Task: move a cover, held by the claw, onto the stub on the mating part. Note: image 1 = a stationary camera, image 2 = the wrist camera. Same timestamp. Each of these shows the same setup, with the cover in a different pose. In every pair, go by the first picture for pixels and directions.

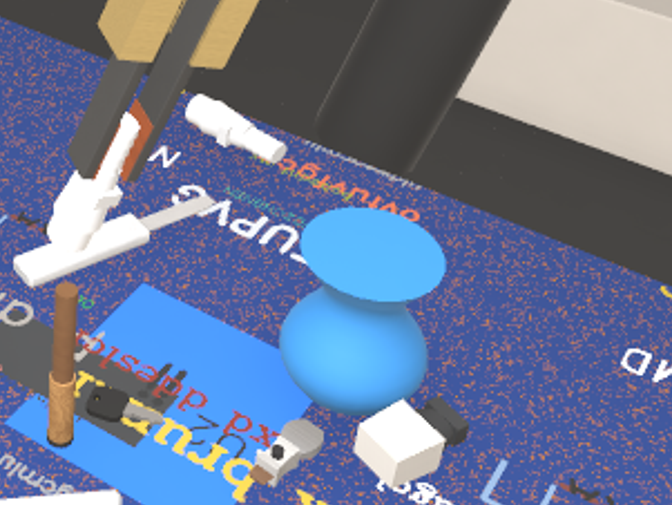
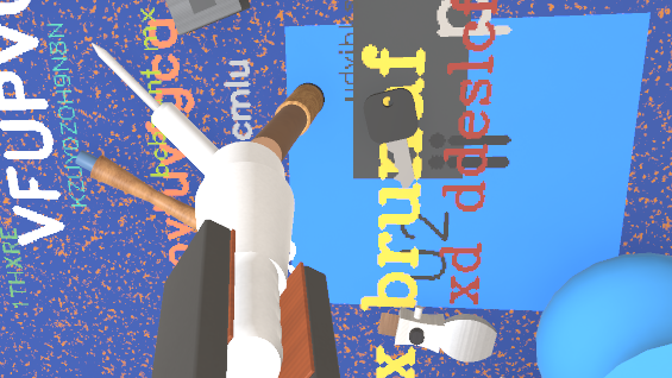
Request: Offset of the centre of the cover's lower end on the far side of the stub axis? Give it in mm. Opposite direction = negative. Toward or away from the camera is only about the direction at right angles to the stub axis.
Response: 1.6
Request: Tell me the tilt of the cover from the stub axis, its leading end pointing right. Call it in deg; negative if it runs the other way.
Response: -19

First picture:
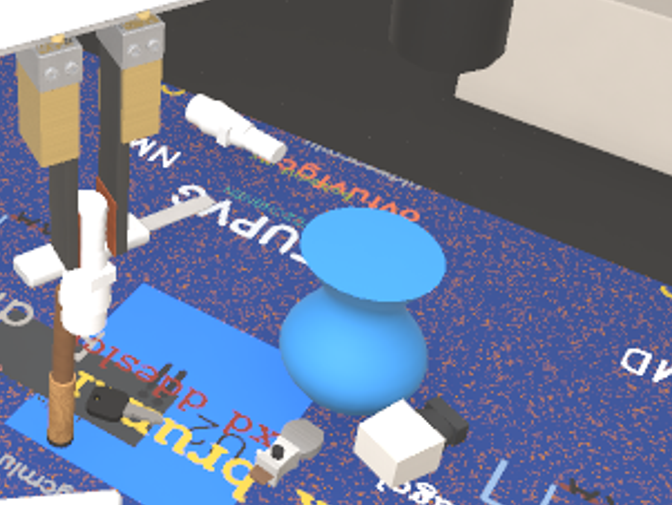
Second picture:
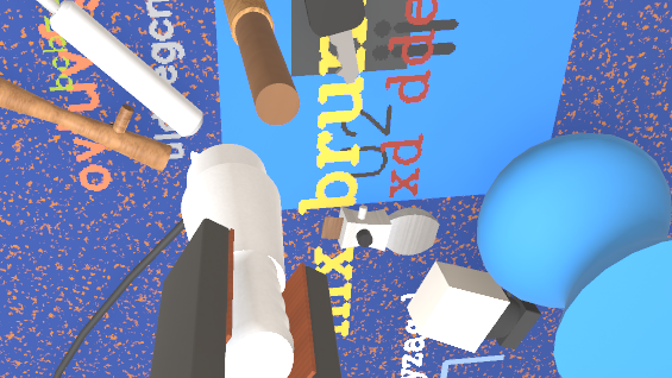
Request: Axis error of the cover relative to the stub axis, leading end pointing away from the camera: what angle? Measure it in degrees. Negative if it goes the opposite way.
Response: 0
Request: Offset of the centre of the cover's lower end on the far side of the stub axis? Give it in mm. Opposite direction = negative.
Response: -20.3
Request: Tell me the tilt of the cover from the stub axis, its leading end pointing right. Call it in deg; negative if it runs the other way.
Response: 0
